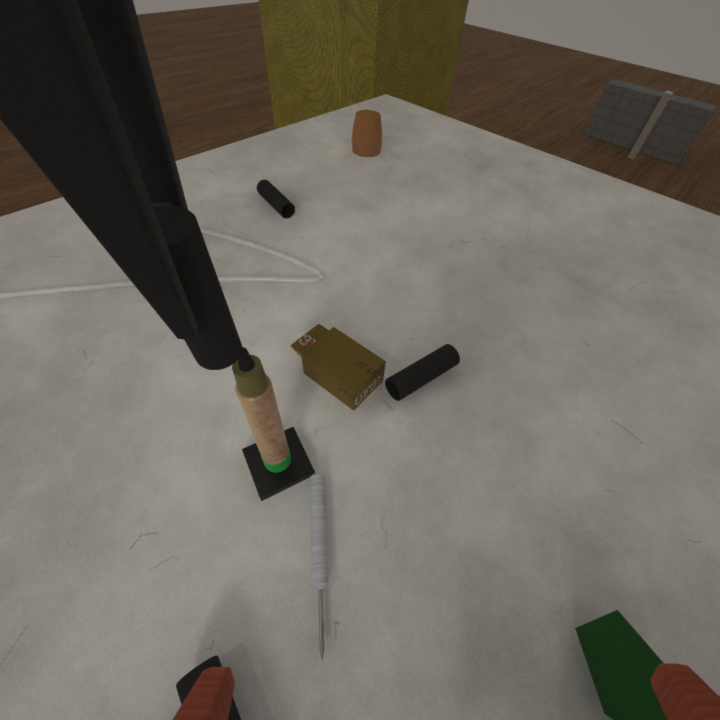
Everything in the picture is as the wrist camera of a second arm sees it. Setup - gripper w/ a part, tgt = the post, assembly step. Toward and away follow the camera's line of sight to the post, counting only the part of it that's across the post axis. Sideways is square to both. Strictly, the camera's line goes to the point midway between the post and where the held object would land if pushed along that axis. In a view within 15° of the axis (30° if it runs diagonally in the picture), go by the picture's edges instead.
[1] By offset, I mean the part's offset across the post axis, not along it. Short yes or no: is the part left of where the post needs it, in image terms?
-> Yes
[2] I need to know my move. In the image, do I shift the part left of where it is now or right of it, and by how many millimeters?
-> Right of it, 6.3 mm
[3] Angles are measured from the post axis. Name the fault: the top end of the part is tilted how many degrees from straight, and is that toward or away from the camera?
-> 4 degrees toward the camera
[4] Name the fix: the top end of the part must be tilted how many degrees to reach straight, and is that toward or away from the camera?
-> 4 degrees away from the camera
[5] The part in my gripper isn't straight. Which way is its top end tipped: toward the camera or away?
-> Toward the camera.
